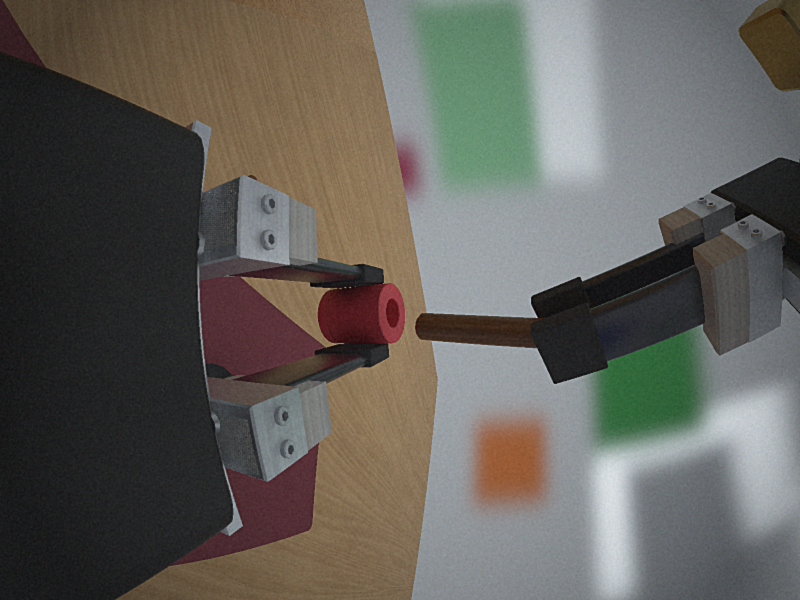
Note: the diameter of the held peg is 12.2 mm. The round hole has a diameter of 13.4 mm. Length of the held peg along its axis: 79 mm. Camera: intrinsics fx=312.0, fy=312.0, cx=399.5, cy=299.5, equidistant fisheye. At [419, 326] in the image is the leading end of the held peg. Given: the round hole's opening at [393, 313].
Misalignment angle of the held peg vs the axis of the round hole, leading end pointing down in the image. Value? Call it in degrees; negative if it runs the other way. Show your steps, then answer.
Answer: Leading end at [419, 326]
30 mm back along its center line: [485, 330]
If it were straight, that would be at [486, 323]
The difference has a component of 7.1 px down in the image
At about 2.4 px/mm, that's 7.1 / 2.4 = 3.0 mm
Its tail end leans asin(3.0 / 30) = 6° that way, so its leading end points up in the image
Final answer: -6
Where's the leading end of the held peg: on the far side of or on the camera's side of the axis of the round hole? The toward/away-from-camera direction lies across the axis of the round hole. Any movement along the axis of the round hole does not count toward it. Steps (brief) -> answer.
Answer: Leading end at [419, 326], round hole at [393, 313]
Gap along the axis ≈ 11.5 mm
Pushed straight in, it lands at [396, 326]
Its miss has a component of 2.4 px away from the camera
Scale that way ≈ 0.95 px/mm
Offset = 2.4 / 0.95 = 2.5 mm
Final answer: far side
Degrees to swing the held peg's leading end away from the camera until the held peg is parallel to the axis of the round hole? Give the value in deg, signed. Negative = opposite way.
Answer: -3
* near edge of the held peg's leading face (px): [415, 326]
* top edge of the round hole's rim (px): [392, 298]
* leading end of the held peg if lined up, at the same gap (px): [416, 311]
